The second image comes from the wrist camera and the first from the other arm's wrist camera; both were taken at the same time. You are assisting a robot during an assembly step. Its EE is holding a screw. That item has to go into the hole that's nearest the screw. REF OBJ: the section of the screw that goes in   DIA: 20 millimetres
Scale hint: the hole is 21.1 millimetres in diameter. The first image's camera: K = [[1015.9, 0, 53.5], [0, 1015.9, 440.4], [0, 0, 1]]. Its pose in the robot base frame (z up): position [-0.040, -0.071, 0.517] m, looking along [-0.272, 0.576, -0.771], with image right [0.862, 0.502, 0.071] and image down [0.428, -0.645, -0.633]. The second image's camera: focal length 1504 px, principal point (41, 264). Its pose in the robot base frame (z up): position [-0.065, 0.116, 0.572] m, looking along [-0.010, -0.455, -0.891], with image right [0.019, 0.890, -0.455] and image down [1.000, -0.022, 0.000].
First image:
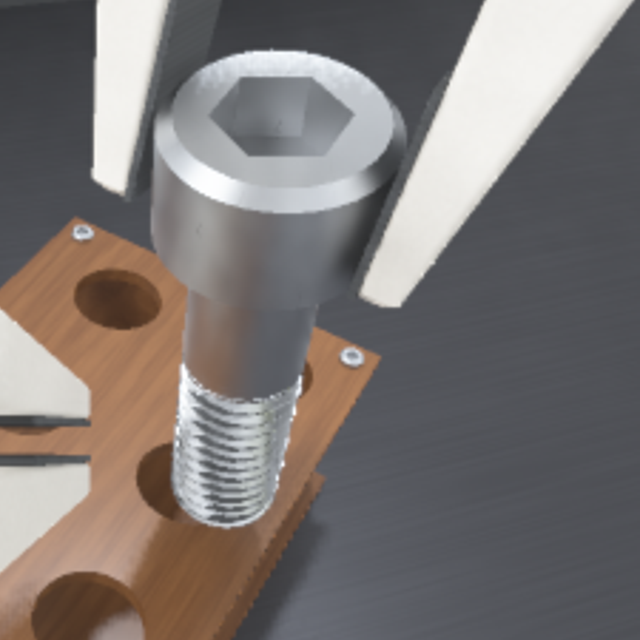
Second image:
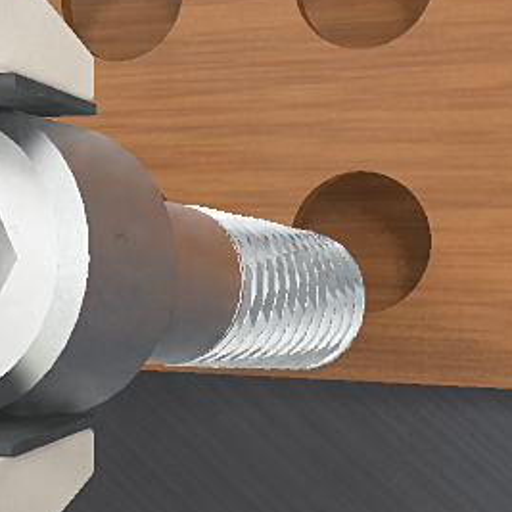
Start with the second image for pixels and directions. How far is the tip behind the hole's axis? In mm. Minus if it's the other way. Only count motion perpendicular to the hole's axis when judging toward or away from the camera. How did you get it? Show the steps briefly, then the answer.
The second image: tip at (303, 299), hole at (359, 242)
The first image: tip at (222, 486), hole at (187, 481)
Let g be the gap along the axis, d the offset away from the second image's camera, and s the offset downward in the second image
s ≈ 8.2 mm
In the second image it looks 7.3 mm out along the axis: 0.26 g + 0.96 d - 0.07 s = 7.3
In the first image it looks 1.0 mm out along the axis: 0.63 g - 0.76 d - 0.18 s = 1.0
Solving: g = 10.4 mm, d = 5.4 mm
Answer: 5.4
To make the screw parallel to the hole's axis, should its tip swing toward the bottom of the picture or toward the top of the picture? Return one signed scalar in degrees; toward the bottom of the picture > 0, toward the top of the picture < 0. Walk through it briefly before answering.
Tip at (303, 299)
50 mm back along its center line: (123, 278)
If it were straight, that would be at (170, 309)
The difference has a component of 30.5 px toward the top of the picture
At about 8.8 px/mm, that's 30.5 / 8.8 = 3.5 mm
Its tail end leans asin(3.5 / 50) = 4° that way, so its tip points toward the bottom of the picture
Answer: -4
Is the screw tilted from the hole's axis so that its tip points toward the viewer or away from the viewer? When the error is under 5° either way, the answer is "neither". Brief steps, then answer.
If it were straight, the screw would be seen about 17° from end-on
It's seen about 24° from end-on
Its tail end leans 24 - 17 = 7° away from the viewer, so its tip points toward the viewer
Answer: toward
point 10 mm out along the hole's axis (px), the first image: (195, 450)
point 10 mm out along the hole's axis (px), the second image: (340, 241)
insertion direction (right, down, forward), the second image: [0.45, 0.00, 0.89]
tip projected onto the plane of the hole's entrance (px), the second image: (324, 298)
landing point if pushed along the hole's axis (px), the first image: (212, 517)
